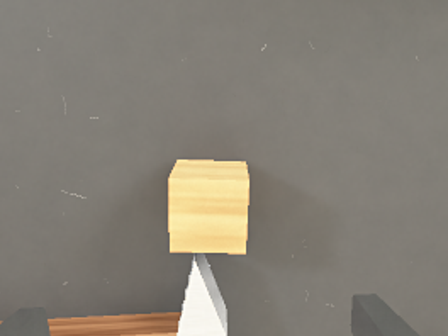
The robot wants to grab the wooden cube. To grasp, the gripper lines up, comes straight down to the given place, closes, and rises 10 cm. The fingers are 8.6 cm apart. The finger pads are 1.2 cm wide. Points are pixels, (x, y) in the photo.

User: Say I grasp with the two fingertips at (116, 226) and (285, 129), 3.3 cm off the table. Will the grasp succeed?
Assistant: No.
